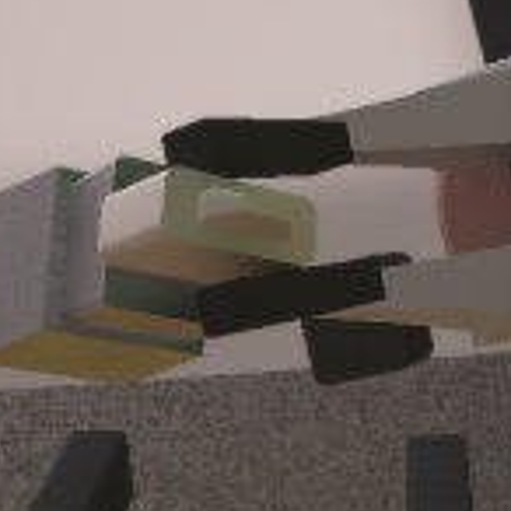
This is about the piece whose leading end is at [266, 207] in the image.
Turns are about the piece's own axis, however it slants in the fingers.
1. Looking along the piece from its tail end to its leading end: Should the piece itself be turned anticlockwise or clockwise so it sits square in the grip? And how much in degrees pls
clockwise, 19 degrees

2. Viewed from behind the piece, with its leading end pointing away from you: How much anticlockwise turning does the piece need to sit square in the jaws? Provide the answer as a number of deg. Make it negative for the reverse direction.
-19
